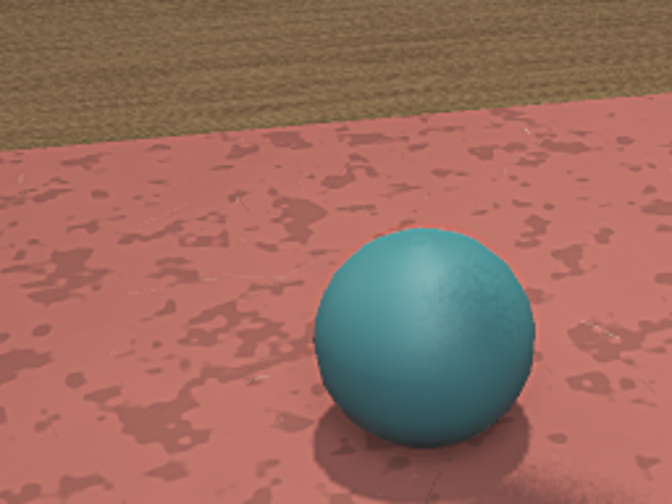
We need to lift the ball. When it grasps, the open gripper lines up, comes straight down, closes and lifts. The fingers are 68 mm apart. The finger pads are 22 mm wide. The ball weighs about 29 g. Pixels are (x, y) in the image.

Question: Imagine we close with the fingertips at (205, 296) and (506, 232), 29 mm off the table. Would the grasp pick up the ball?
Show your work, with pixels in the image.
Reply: Way in: clear.
The fingers overlap it by 12 mm from their tips.
They meet a corner or a slope.
That's too steep for friction to hold.
Answer: No.
